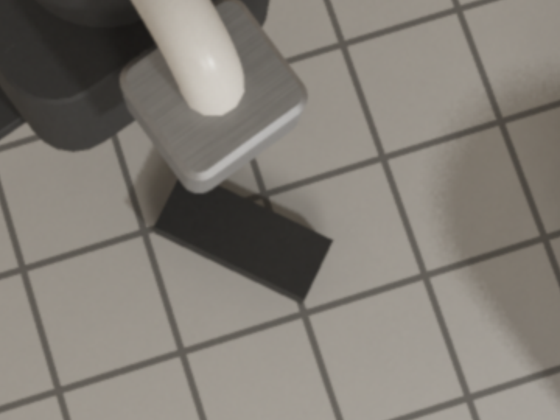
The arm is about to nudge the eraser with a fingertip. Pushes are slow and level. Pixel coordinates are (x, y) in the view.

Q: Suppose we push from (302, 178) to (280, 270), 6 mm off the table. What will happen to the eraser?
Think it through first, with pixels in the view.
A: In the view, it goes mostly down.
The center of mass is at (242, 236).
The push's line passes right of the center of mass.
Pushing down, right of the center of mass, turns it clockwise.
Answer: It slides, and turns clockwise by about 40° (seen from above).
